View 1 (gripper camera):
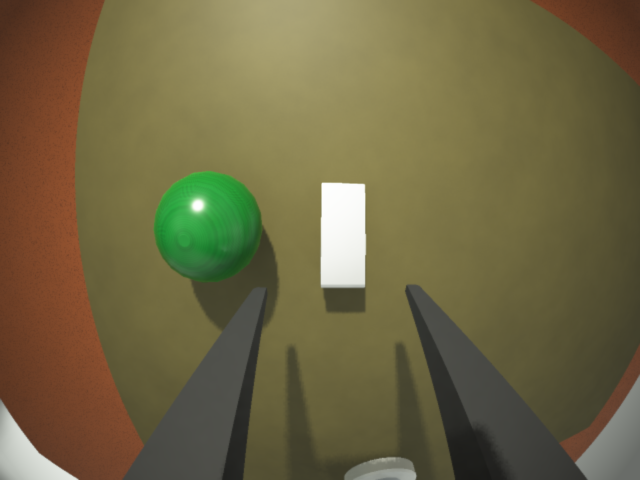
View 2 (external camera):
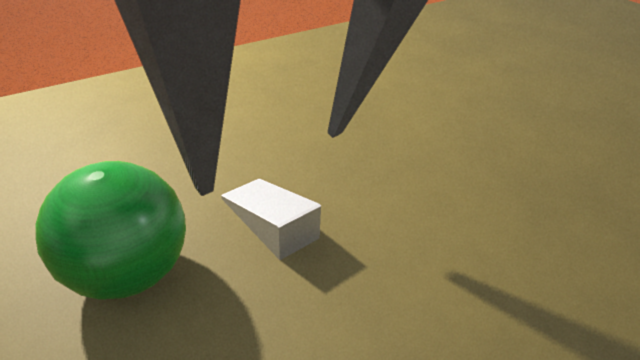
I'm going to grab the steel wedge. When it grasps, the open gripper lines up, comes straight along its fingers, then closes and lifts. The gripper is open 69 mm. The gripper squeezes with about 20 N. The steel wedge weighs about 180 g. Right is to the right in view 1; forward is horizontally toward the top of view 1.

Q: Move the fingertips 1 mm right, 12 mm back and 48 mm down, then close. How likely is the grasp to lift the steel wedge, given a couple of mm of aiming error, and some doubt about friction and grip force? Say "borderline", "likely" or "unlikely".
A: borderline

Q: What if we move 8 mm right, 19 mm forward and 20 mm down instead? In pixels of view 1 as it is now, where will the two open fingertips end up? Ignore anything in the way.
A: (285, 243) and (411, 241)

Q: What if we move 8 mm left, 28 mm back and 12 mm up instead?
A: (252, 349) and (390, 347)

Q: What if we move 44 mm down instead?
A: (278, 261) and (385, 260)

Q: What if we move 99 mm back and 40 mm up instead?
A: (275, 469) and (395, 464)

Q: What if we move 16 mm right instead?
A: (300, 290) and (434, 286)
